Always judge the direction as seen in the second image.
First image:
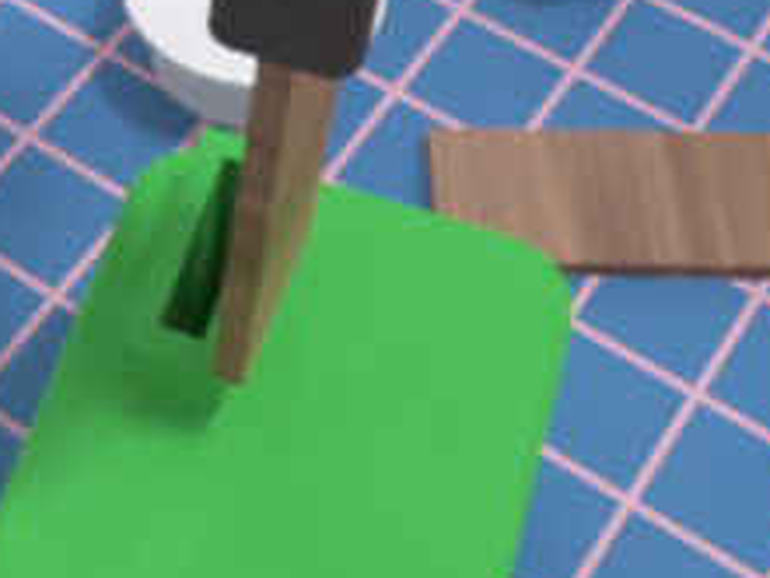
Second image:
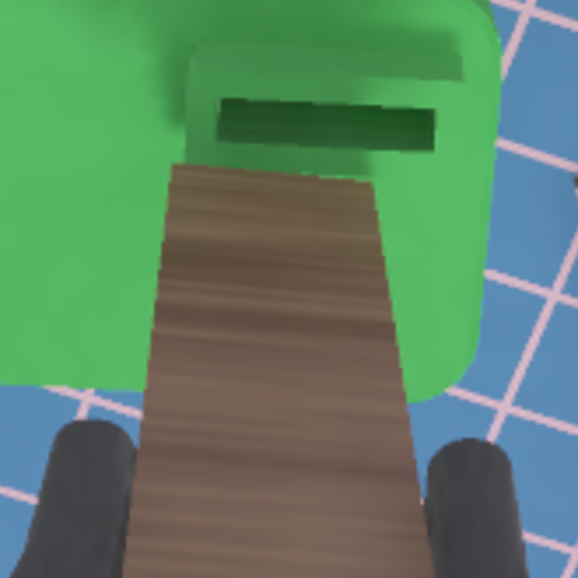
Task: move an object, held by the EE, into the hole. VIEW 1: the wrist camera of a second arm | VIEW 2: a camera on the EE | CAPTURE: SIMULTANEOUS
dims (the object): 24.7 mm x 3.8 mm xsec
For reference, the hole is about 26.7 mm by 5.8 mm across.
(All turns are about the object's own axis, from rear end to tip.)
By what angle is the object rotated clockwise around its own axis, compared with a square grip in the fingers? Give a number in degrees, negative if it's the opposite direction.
4
